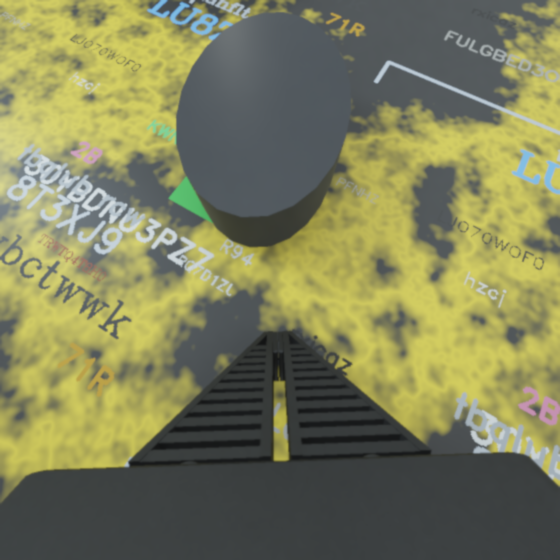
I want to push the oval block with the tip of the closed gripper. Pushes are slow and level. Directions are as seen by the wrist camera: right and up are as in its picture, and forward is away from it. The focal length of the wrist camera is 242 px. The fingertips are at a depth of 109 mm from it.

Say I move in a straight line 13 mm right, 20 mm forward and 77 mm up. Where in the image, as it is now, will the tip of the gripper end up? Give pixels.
(302, 192)

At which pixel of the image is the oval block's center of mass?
(266, 129)

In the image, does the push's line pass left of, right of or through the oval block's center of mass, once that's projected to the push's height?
Right of it

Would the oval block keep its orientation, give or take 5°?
No.
